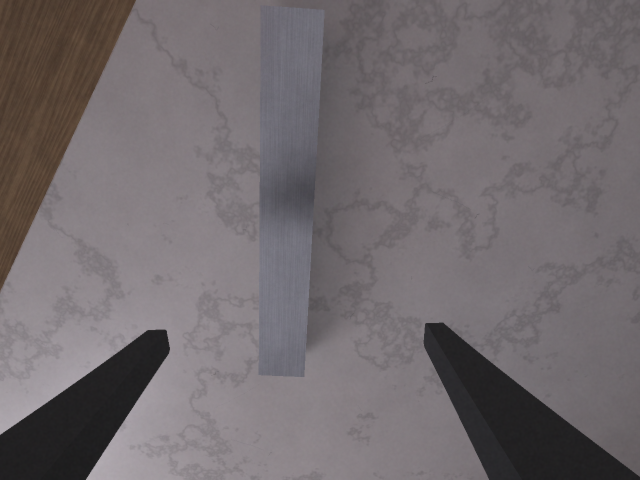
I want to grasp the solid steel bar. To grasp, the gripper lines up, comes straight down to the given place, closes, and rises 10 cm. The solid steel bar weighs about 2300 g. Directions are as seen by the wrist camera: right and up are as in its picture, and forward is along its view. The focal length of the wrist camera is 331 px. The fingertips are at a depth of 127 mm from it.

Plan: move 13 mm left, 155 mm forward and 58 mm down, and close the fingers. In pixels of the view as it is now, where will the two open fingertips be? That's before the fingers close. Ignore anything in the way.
(236, 352) and (351, 349)

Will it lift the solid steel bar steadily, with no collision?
No.
